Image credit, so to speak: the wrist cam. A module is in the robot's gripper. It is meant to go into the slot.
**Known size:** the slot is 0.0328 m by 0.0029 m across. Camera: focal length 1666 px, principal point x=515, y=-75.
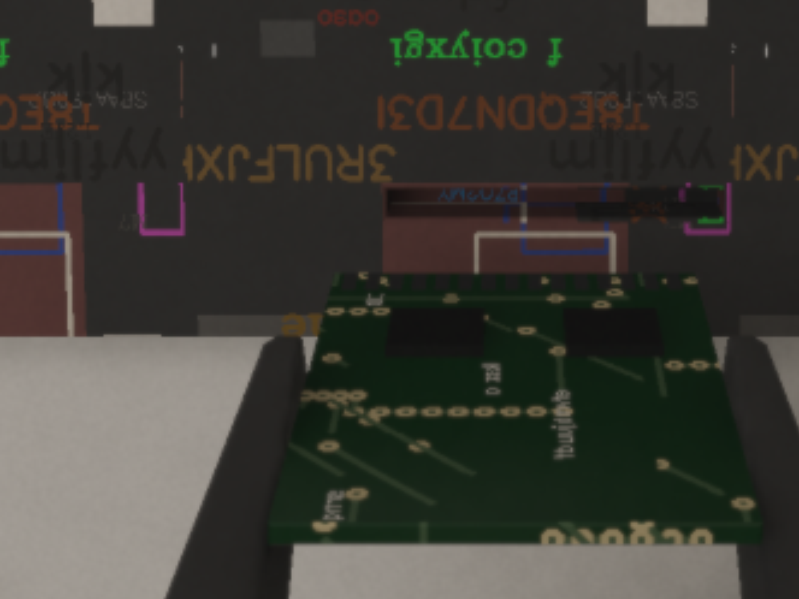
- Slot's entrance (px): x=555, y=204
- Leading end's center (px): x=514, y=280
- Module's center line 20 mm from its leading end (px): x=514, y=384
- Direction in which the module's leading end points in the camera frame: [0.00, -0.19, 0.98]
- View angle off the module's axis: 23 deg
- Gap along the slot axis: 15.5 mm
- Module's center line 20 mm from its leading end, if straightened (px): x=514, y=365
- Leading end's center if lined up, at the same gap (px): x=559, y=253
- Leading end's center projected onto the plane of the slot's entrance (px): x=514, y=228
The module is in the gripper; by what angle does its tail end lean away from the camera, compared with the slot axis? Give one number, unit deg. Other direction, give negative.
4
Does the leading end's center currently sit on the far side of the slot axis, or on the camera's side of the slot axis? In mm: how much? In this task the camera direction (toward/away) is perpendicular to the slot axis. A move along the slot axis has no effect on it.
2.2 mm to the far side
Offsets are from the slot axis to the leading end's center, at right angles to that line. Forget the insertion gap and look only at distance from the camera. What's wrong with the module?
Too far from the camera.
